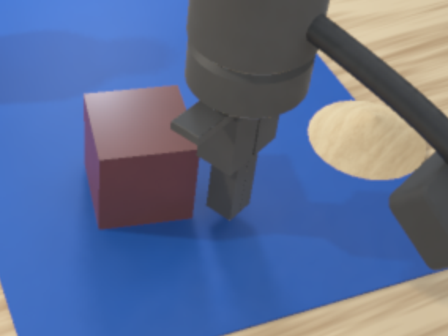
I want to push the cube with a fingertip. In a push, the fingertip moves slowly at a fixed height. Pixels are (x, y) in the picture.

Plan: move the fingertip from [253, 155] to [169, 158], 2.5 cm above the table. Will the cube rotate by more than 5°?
No.
